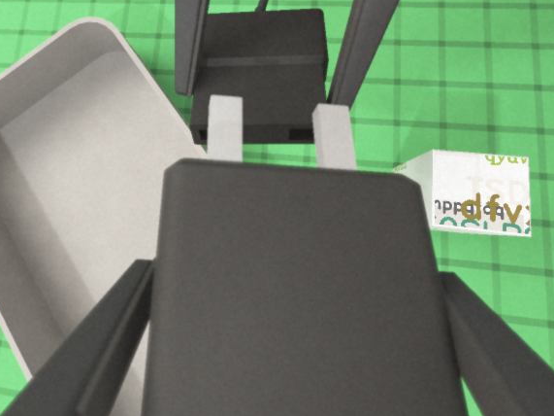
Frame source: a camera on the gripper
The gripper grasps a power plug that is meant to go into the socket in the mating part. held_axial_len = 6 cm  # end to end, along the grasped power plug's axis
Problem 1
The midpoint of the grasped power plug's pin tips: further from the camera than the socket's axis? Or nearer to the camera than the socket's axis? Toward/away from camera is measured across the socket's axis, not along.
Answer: Nearer

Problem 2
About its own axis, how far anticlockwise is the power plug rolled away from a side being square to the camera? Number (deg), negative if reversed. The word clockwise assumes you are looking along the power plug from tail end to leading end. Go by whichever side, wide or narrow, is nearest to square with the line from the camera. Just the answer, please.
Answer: -15

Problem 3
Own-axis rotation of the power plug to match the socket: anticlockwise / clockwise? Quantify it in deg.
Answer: 13° anticlockwise

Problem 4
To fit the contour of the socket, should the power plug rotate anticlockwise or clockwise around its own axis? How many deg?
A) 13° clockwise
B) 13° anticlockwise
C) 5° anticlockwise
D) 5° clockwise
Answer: B

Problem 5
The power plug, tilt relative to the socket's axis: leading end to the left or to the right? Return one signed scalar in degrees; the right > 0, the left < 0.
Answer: -2

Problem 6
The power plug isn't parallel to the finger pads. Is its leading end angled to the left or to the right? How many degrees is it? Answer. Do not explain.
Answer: 2° left

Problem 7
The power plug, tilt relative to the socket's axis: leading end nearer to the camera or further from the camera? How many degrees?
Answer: 6° nearer

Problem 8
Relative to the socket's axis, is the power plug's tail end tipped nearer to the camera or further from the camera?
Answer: Further

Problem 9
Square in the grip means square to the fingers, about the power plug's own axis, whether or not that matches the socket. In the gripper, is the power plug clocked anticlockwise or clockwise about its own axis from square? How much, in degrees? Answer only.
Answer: 13° clockwise

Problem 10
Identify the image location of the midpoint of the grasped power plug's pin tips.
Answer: [278, 104]

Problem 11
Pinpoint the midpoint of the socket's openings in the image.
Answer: [258, 134]

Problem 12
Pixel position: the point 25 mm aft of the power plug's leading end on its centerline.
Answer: [283, 222]

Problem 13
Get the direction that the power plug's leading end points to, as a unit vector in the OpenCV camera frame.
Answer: [0.04, -0.87, 0.48]

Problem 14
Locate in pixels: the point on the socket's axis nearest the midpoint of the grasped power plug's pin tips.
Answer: [257, 147]

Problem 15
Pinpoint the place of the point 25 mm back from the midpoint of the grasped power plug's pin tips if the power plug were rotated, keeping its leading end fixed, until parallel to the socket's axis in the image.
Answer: [279, 216]

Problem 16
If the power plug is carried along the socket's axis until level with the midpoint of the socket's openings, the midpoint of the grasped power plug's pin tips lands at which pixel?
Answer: [277, 90]
